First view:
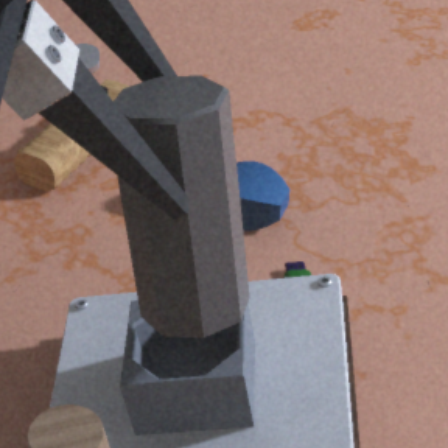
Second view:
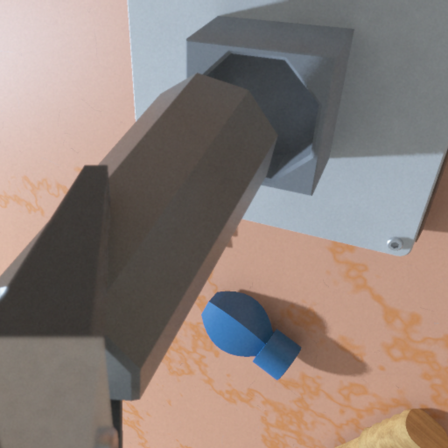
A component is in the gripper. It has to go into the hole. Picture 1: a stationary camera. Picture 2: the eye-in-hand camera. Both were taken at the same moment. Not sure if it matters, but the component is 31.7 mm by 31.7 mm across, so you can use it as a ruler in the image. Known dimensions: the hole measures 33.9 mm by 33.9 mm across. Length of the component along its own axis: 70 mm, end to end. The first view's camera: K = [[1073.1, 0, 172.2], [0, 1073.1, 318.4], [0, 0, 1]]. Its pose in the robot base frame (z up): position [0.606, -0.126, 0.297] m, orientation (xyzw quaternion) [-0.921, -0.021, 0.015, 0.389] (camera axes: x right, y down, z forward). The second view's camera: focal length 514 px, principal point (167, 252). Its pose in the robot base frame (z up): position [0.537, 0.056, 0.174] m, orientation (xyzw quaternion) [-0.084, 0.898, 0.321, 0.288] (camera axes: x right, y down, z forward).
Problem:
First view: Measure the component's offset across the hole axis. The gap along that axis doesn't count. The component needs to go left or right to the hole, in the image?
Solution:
Left
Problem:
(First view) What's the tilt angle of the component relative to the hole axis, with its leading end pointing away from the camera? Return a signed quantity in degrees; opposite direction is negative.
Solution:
-10
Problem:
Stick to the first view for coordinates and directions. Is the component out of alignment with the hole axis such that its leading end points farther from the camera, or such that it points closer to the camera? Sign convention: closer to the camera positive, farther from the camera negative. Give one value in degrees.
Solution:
10
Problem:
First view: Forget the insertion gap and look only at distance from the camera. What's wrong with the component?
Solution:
Too close to the camera.
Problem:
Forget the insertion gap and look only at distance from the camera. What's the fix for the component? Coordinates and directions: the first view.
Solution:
Move it away from the camera.
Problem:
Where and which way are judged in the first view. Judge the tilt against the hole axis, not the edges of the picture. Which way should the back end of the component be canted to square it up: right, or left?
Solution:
It should be canted left.
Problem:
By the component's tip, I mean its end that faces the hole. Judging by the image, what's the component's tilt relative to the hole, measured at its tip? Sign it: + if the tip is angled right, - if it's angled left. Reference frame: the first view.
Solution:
-5°
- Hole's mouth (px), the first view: (184, 336)
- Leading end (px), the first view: (195, 310)
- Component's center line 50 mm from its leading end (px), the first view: (176, 164)
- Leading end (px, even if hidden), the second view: (215, 132)
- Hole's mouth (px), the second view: (251, 121)
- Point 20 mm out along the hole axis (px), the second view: (225, 154)
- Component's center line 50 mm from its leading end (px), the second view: (117, 270)
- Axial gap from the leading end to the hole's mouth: 11.8 mm
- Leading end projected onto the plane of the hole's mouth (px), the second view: (231, 114)
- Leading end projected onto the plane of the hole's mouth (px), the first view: (201, 337)
